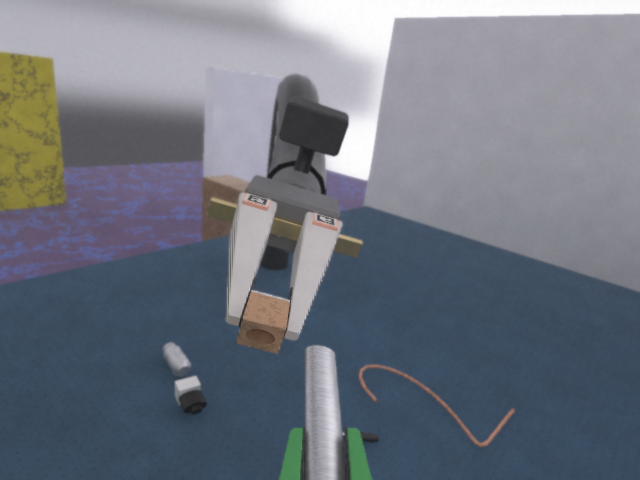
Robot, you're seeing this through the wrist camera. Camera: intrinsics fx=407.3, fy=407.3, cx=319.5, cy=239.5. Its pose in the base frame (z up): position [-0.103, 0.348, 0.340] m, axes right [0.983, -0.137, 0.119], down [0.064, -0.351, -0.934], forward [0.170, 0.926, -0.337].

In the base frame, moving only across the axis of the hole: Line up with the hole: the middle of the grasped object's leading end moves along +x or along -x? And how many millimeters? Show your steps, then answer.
Move right ≈ -24.8 mm, along [0.99, -0.14, -0.01]
Move to the far side ≈ 3.1 mm, along [0.00, 0.04, -1.00]
x: -24.8 × 0.99 + 3.1 × 0.0 = -24.6 mm
So: -x, 24.6 mm
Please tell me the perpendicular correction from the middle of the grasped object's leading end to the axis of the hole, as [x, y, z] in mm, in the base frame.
[-24.6, 3.6, -2.9]
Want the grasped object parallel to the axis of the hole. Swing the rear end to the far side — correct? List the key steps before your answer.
If it were straight, the grasped object would be seen about 38° from end-on
It's seen about 41° from end-on
Its rear end leans 41 - 38 = 3° to the far side, so its tip points to the near side
So: No
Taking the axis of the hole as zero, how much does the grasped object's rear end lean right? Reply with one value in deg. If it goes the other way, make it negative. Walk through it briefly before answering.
Tip at (320, 353)
50 mm back along its center line: (325, 472)
If it were straight, that would be at (319, 466)
The difference has a component of 7.2 px right
At about 3.55 px/mm, that's 7.2 / 3.55 = 2.0 mm
Its rear end leans asin(2.0 / 50) = 2° that way, so its tip points left
So: 2
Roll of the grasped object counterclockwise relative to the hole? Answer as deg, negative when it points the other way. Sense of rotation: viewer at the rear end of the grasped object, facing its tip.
-2
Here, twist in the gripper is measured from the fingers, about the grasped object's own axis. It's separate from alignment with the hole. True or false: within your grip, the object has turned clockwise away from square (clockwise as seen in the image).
True
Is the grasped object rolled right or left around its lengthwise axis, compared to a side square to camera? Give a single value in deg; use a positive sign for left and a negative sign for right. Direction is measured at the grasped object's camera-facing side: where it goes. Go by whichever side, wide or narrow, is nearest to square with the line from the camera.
-21
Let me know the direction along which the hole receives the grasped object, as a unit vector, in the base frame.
[0.14, 0.99, 0.04]
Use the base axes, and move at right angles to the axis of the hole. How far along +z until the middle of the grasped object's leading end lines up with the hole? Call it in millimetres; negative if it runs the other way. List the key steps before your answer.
Move right ≈ -24.8 mm, along [0.99, -0.14, -0.01]
Move to the far side ≈ 3.1 mm, along [0.00, 0.04, -1.00]
z: -24.8 × -0.01 + 3.1 × -1.0 = -2.9 mm
So: -2.9
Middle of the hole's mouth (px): (260, 336)
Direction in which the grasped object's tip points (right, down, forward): [-0.03, -0.42, 0.91]
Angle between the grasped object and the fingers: 4°
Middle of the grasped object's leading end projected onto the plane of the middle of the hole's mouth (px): (320, 337)
